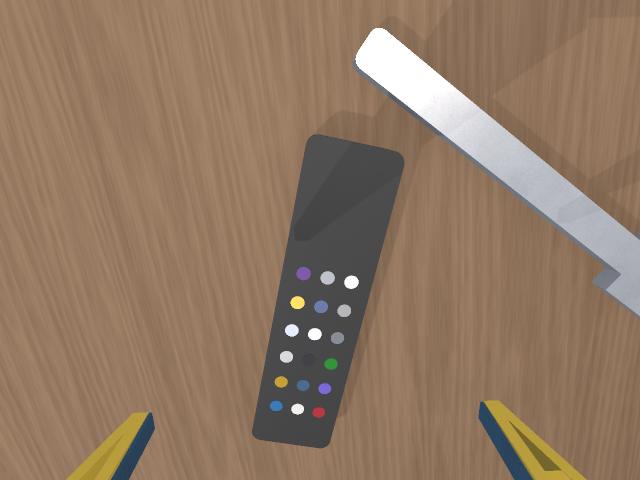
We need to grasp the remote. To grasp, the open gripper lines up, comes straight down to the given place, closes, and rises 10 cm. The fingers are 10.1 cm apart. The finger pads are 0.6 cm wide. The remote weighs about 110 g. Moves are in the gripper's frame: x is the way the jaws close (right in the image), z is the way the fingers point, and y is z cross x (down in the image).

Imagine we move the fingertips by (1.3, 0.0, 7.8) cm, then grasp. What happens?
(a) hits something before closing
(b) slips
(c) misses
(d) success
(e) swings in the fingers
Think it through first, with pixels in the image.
Open fingertips: (241, 302) and (436, 296)
Their height above the table: 1.3 cm
Way in: clear.
The fingers overlap it by 0.6 cm from their tips.
Width at the pads: 4.7 cm
Once gripped, the pads press on it about 15° from head-on.
Weight: about 110 g
Center of mass: (319, 305), 0.5 cm horizontally from the middle of where it's gripped
The pads can hold that.
Answer: d

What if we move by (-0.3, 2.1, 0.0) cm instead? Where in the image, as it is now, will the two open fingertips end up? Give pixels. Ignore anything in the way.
(155, 472) and (463, 461)
